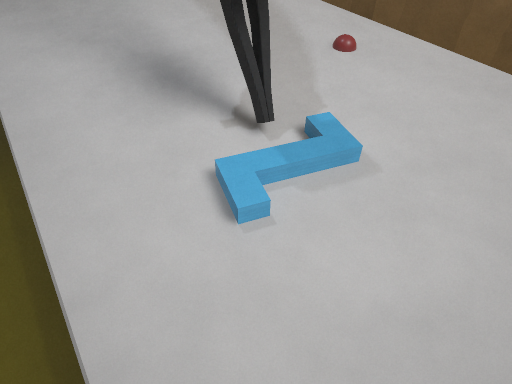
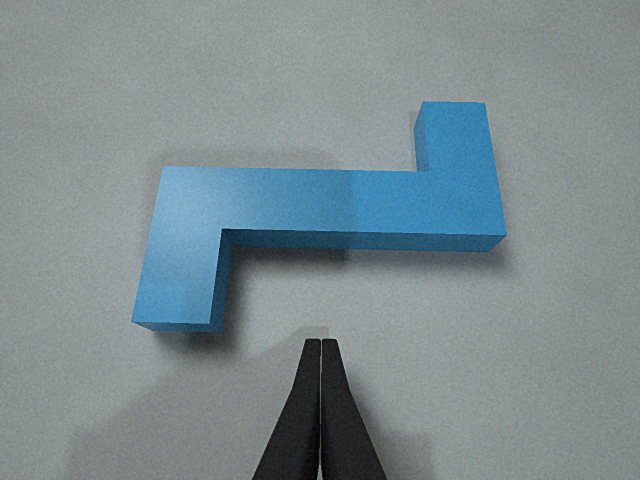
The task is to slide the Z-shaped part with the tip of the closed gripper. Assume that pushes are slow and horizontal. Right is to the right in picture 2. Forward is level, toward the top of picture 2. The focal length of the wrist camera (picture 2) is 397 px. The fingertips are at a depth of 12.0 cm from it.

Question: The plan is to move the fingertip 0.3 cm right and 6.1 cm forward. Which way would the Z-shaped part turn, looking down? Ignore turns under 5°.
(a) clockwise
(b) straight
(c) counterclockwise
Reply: b
